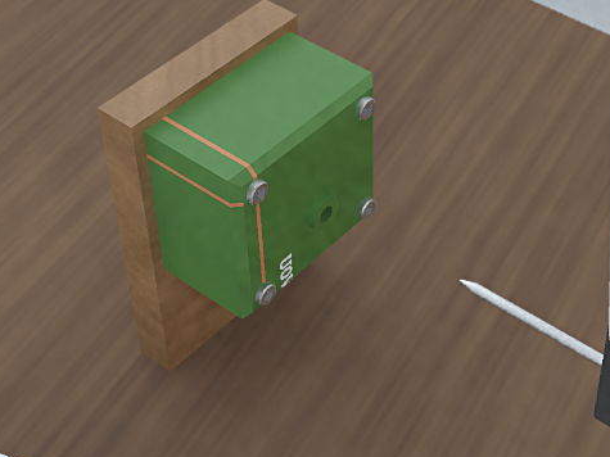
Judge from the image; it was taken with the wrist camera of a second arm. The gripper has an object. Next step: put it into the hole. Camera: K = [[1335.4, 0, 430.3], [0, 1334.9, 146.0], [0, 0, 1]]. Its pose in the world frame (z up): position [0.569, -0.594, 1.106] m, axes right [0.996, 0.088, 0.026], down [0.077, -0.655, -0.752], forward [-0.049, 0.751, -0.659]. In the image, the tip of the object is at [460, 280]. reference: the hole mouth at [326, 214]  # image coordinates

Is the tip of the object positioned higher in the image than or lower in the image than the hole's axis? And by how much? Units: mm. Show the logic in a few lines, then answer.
Leading end at [460, 280], hole at [326, 214]
Gap along the axis ≈ 36.8 mm
Pushed straight in, it lands at [330, 206]
Its miss has a component of 9.4 px toward the top of the picture
Scale that way ≈ 4.4 px/mm
Offset = 9.4 / 4.4 = 2.1 mm
=> Higher, 2.1 mm

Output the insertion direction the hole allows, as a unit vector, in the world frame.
[-0.85, 0.53, 0.00]

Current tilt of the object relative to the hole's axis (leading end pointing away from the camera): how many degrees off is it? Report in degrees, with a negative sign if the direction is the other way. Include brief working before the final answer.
If it were straight, the object would be seen about 68° from end-on
It's seen about 68° from end-on
Its back end leans 68 - 68 = 0°
=> 0

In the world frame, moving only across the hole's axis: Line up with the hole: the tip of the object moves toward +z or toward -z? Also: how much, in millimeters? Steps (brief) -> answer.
Move toward the bottom of the picture ≈ 2.1 mm, along [-0.42, -0.67, -0.61]
Move further from the camera ≈ 0.0 mm, along [0.33, 0.52, -0.79]
z: 2.1 × -0.61 + 0.0 × -0.79 = -1.3 mm
=> -z, 1.3 mm

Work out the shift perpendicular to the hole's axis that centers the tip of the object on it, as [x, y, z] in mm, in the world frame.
[-0.9, -1.4, -1.3]
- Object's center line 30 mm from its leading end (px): [578, 347]
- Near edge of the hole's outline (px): [322, 212]
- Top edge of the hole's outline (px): [330, 206]
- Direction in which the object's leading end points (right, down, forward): [-0.79, -0.42, 0.44]
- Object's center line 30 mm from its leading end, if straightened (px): [578, 347]
